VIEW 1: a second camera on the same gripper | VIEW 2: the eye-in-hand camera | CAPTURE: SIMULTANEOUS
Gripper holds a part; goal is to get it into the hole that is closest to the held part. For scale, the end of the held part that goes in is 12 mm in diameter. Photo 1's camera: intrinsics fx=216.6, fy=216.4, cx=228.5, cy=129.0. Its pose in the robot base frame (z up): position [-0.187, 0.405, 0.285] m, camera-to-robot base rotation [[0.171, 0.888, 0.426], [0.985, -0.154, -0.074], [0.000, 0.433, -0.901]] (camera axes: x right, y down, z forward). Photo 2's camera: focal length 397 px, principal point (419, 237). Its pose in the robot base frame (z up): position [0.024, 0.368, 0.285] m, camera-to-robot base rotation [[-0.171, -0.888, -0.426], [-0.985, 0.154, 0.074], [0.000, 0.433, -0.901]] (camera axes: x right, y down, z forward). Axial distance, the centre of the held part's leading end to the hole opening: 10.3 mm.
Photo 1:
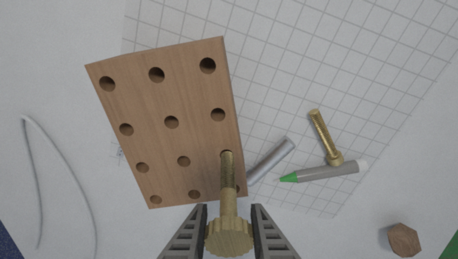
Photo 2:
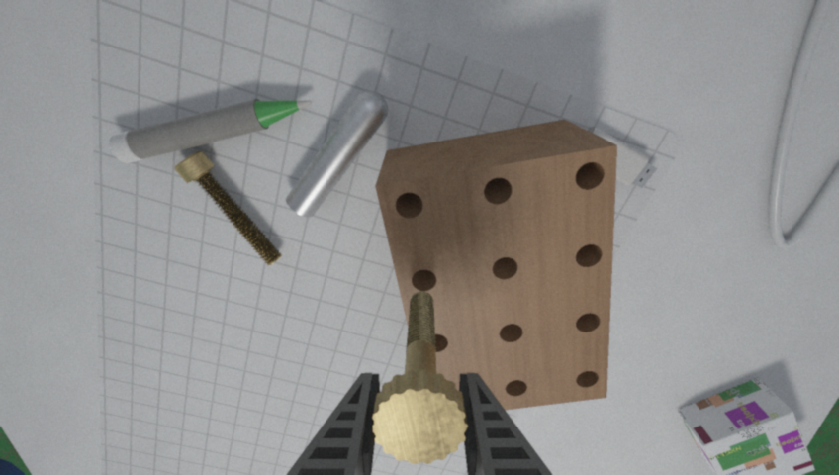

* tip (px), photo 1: (227, 156)
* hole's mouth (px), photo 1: (226, 155)
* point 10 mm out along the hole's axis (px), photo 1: (226, 161)
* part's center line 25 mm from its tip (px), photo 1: (227, 176)
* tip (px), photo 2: (421, 301)
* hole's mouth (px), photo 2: (424, 280)
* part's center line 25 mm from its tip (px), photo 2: (421, 329)
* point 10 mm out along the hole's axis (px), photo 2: (424, 291)
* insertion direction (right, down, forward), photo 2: [0.00, -0.43, 0.90]
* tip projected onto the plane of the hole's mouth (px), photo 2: (421, 289)
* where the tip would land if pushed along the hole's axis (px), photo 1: (227, 150)
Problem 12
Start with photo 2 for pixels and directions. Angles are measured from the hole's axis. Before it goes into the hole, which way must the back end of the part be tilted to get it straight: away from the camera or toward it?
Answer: The back end must be tilted 6° away from the camera.
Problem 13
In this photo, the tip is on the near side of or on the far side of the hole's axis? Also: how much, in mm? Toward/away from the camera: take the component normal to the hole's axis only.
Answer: 5 mm to the far side
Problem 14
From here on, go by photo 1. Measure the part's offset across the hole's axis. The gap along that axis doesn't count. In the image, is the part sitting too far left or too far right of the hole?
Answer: Right
